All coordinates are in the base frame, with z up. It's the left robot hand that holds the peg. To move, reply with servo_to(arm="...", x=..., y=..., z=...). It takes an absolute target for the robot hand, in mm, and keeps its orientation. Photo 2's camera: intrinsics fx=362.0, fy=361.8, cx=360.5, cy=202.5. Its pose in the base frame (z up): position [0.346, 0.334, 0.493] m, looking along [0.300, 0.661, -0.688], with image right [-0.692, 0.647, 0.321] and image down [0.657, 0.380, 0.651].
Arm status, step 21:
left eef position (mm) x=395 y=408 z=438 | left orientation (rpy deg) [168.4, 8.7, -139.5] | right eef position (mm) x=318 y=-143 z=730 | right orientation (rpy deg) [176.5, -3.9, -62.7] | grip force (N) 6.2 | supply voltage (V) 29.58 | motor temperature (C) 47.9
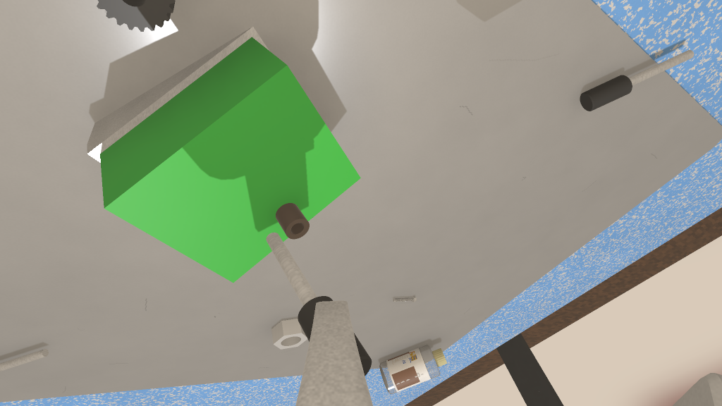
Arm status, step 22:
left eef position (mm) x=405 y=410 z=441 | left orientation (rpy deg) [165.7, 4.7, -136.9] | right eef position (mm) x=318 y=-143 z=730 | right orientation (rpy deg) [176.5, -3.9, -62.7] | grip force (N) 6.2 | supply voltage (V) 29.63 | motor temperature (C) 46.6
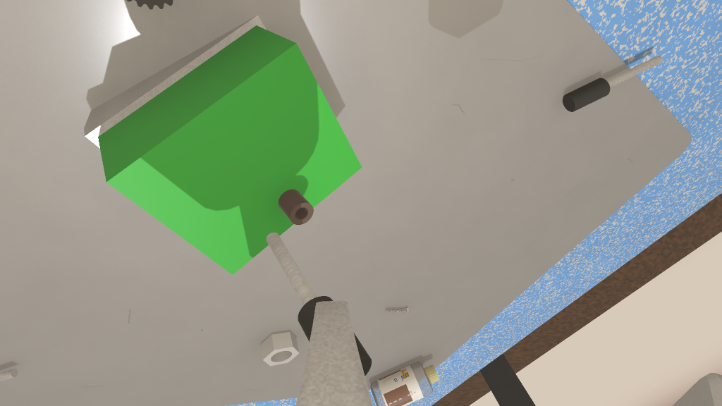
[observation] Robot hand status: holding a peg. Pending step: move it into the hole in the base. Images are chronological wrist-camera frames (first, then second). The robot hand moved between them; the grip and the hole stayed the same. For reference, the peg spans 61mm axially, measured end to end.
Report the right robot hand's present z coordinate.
730 mm
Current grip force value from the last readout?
6.2 N
